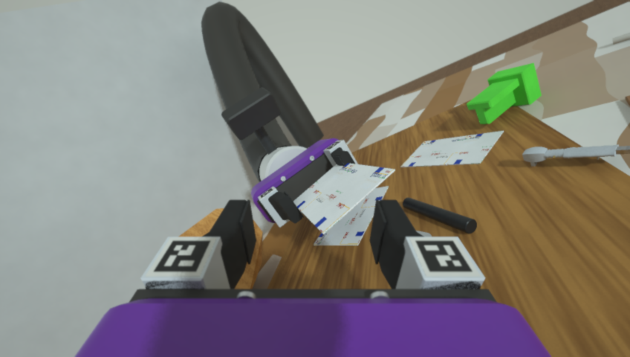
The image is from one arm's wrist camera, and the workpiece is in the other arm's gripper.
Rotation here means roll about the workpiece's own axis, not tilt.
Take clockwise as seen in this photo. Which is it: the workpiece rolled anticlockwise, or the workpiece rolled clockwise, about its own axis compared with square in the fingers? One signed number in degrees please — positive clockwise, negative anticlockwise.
-4.9
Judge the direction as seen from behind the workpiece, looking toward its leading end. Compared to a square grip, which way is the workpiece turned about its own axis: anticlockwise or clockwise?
Clockwise
